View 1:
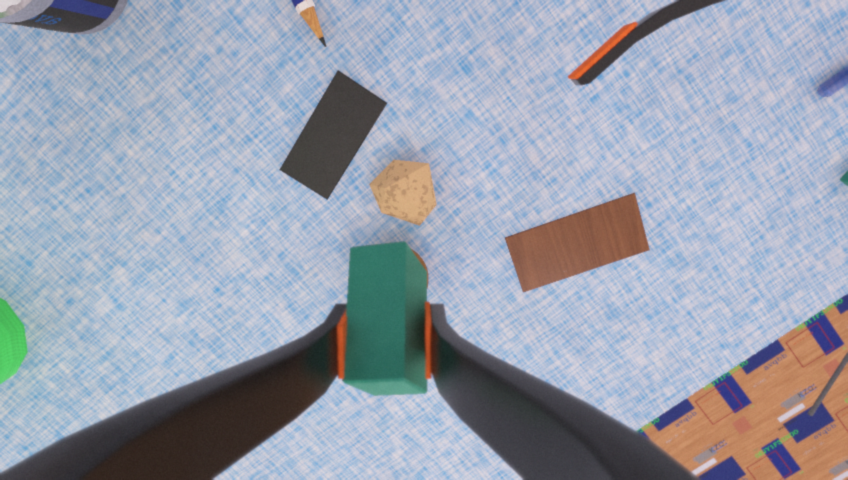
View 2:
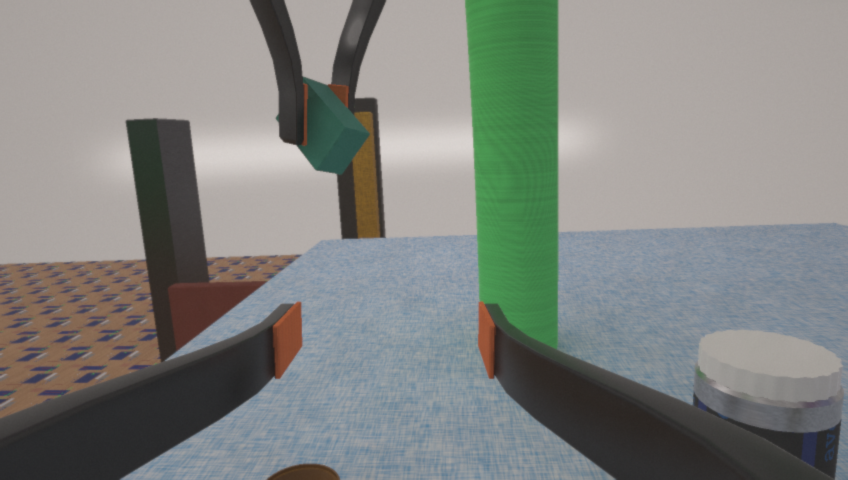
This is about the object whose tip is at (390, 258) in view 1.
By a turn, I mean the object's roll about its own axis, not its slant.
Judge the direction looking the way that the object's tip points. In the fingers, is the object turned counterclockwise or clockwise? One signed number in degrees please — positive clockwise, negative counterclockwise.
-15
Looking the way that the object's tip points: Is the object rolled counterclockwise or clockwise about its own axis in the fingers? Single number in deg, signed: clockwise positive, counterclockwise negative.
-15
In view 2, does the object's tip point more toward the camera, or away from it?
Toward
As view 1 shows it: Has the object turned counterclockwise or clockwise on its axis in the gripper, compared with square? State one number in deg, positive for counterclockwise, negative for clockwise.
15
